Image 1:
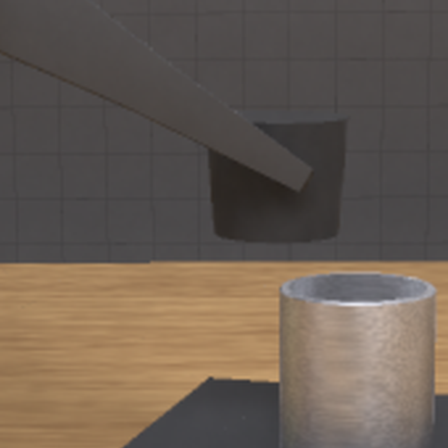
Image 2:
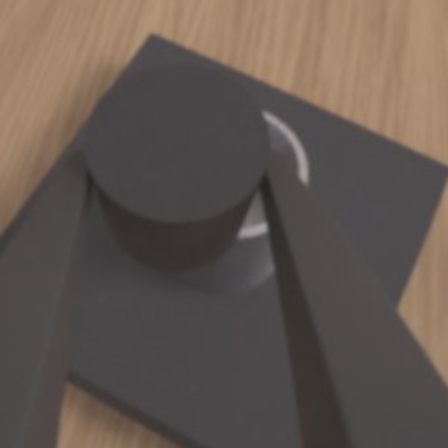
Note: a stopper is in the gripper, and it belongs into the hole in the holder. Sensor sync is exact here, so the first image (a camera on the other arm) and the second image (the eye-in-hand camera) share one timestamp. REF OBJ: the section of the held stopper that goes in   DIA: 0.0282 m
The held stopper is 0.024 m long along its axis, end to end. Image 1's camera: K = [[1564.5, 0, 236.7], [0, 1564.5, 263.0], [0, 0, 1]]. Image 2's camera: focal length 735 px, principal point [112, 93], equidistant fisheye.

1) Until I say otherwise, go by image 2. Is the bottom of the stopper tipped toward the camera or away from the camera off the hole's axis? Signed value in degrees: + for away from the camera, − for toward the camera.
-1
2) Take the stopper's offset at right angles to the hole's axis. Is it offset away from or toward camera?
Toward
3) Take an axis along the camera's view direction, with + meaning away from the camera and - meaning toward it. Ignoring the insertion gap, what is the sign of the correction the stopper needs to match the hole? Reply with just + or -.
+
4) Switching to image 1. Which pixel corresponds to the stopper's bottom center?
[276, 232]
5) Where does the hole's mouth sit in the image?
[357, 287]
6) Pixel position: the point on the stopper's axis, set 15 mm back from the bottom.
[276, 161]
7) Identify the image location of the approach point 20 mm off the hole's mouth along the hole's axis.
[358, 191]
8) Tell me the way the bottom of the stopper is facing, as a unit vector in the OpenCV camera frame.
[0.00, 0.98, 0.18]
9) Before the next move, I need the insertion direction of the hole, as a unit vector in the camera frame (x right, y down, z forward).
[0.01, 0.98, 0.19]
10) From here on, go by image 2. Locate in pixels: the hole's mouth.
[232, 166]
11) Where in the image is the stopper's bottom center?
[175, 206]
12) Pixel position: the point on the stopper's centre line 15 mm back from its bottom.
[176, 167]
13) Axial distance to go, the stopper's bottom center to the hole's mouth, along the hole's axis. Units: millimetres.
10 mm
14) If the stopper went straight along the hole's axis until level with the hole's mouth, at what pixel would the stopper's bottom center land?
[174, 228]
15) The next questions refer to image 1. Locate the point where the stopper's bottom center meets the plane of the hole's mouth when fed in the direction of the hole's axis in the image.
[276, 279]
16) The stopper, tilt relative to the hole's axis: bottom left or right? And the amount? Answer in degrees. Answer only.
0°
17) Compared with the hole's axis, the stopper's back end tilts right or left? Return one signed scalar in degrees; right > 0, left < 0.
0
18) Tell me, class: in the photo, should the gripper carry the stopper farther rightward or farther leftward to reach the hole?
It should carry it farther rightward.
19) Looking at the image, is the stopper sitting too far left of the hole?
Yes
